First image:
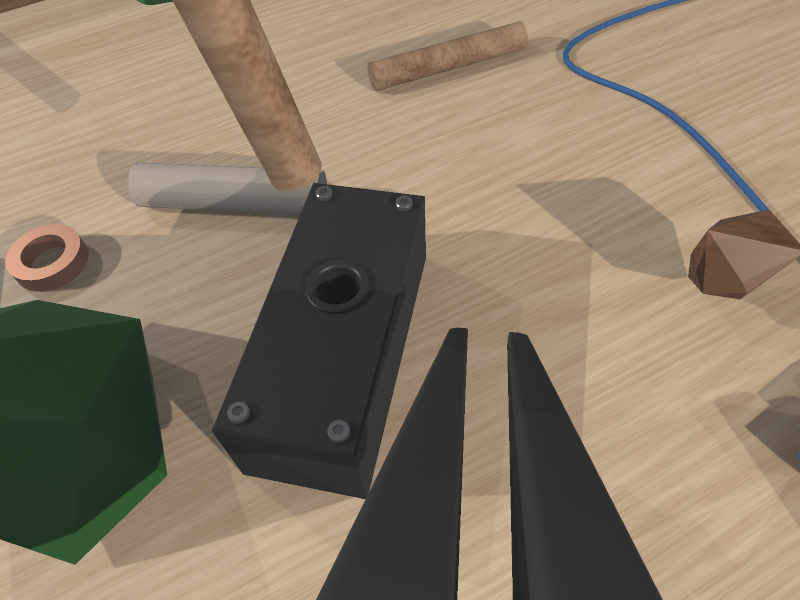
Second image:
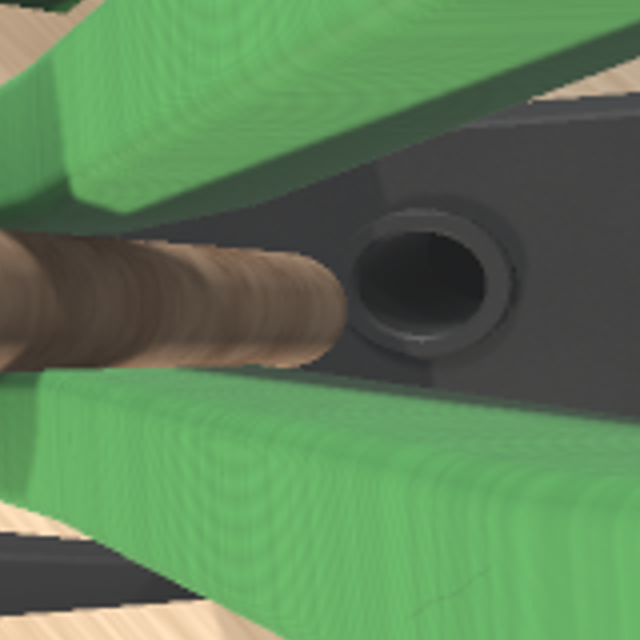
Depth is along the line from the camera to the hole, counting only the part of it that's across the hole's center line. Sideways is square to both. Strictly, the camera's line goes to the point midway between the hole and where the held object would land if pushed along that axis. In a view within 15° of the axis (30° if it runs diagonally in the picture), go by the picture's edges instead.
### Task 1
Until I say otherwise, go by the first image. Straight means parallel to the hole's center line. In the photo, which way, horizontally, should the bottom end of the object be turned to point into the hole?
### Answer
Left

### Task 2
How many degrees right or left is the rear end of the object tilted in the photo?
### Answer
10° left.

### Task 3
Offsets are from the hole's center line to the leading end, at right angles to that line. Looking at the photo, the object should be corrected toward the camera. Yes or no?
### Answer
Yes

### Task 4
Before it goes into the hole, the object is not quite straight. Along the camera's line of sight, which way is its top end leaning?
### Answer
Away from the camera

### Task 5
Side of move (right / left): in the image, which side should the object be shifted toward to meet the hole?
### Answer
Right

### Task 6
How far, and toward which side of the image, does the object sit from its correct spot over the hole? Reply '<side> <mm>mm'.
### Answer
left 4mm
